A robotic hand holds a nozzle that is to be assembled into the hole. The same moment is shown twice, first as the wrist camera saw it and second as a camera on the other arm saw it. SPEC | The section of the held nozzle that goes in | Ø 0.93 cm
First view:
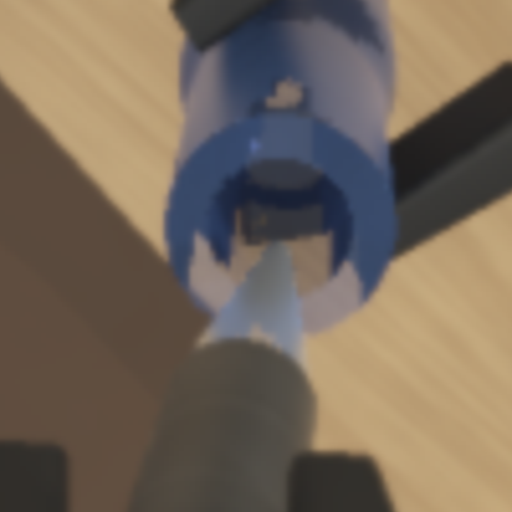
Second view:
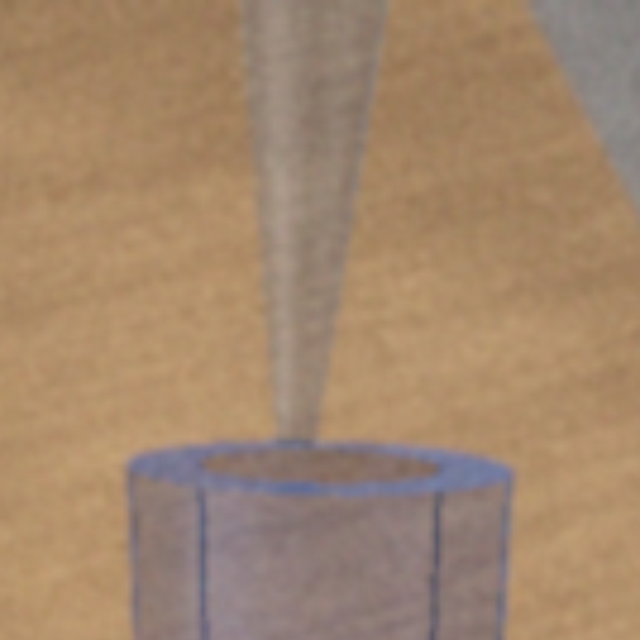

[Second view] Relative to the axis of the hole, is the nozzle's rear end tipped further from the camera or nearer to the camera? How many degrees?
further, 3 degrees
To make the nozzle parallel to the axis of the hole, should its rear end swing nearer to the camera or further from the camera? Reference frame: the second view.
nearer
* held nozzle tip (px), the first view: (278, 252)
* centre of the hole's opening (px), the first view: (279, 230)
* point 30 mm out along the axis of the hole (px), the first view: (271, 383)
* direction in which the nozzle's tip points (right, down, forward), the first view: [0.07, -0.49, 0.87]
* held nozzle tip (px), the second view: (295, 443)
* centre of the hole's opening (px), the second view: (320, 465)
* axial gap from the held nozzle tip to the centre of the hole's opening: 0.8 mm
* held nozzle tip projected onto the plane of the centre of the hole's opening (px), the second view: (295, 462)
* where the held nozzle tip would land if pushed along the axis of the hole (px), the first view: (278, 249)
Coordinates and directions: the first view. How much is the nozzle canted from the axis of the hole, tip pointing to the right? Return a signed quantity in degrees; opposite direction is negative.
3
